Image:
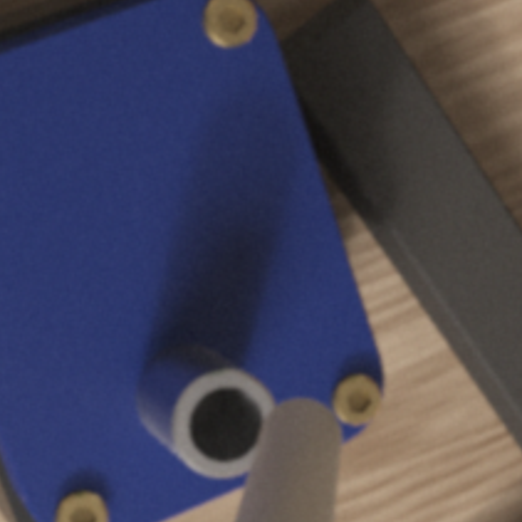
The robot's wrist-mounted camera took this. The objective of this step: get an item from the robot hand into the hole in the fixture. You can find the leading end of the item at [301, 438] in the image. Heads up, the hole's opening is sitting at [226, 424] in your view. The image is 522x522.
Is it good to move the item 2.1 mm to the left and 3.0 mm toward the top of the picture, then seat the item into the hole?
No. That move goes the wrong way. Tilt the item's rear end 21 deg to the right, pivoting on its leading end. Move the item 2.1 mm to the left and 3.0 mm toward the bottom of the picture. Then slide it straight in.
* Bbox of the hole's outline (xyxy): [188, 386, 263, 462]
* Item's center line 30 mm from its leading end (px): [287, 510]
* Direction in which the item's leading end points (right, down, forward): [-0.01, -0.20, 0.98]
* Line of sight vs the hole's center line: 20 deg
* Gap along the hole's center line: 22.1 mm
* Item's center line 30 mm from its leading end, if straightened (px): [402, 506]
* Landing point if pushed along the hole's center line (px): [242, 398]
